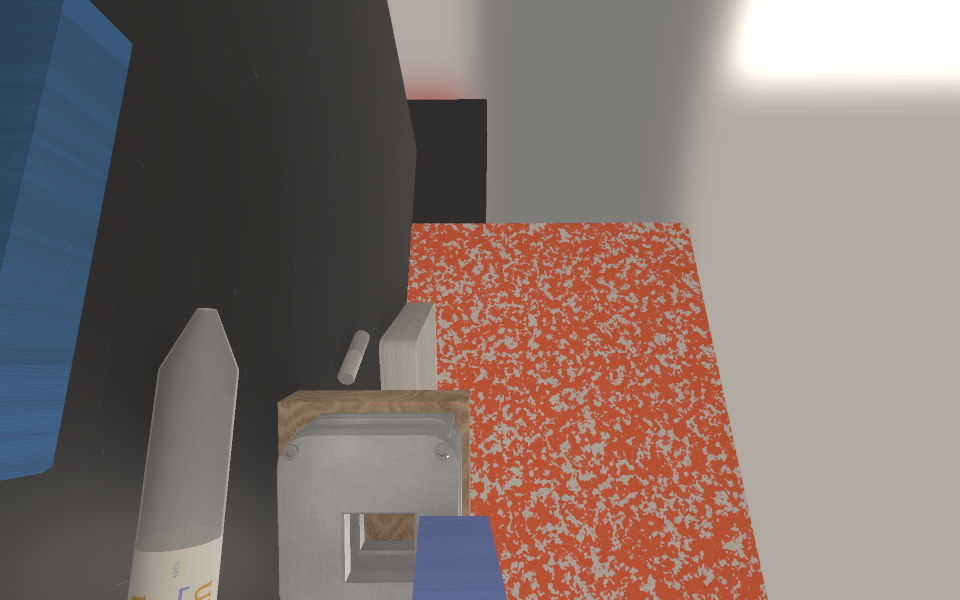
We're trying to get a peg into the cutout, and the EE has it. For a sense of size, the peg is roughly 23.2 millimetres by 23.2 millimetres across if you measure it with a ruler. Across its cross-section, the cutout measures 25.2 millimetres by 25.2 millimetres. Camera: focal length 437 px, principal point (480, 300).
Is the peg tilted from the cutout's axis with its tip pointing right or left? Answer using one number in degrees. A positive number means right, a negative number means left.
-5.0
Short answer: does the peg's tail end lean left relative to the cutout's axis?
no
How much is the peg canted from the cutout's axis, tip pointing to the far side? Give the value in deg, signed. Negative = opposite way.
2.7
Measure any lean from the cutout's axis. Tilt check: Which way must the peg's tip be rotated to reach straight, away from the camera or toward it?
The tip must be rotated 2.7° toward the camera.
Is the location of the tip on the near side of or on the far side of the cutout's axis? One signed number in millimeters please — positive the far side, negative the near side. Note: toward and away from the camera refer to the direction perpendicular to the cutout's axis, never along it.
-11.7
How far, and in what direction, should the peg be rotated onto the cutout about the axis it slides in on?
2.9 degrees counterclockwise
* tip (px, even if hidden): (452, 548)
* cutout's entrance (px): (379, 550)
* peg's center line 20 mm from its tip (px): (454, 587)
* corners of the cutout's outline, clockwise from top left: (343, 515), (414, 515), (414, 584), (344, 584)
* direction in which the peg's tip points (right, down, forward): [-0.09, -0.01, 1.00]
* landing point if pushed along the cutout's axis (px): (454, 535)
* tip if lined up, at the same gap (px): (373, 563)
